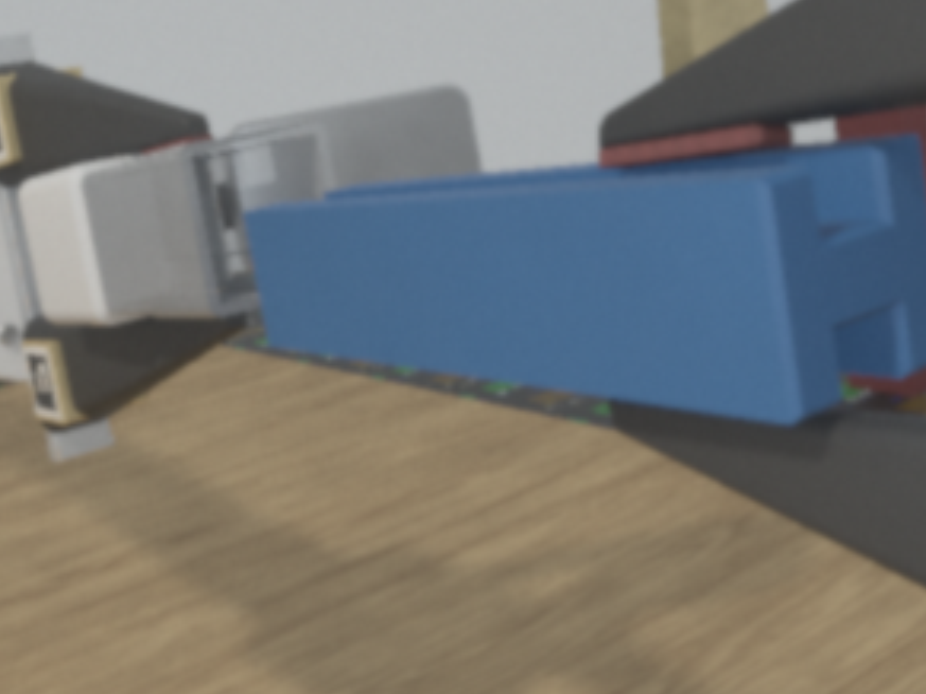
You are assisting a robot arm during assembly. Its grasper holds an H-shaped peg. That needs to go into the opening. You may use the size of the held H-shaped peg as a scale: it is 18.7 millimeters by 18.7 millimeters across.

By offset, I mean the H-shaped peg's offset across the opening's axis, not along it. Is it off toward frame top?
No
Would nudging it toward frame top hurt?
No
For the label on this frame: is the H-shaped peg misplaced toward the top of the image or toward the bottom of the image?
Bottom
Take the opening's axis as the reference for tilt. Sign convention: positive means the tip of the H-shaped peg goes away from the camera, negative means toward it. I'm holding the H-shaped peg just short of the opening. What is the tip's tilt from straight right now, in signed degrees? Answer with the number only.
2
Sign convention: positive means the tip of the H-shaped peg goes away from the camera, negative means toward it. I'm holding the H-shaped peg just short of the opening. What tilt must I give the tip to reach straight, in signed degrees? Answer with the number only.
-2
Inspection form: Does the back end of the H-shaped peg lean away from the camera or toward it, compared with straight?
The back end leans 2° toward the camera.
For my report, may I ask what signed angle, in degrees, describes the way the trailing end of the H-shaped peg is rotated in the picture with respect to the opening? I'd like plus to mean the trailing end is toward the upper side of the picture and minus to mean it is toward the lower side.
-2°
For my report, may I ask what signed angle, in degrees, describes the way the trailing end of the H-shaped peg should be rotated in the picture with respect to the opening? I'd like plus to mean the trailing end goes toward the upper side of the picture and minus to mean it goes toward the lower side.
+2°
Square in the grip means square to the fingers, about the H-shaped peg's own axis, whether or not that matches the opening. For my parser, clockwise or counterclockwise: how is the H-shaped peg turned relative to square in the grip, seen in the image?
counterclockwise
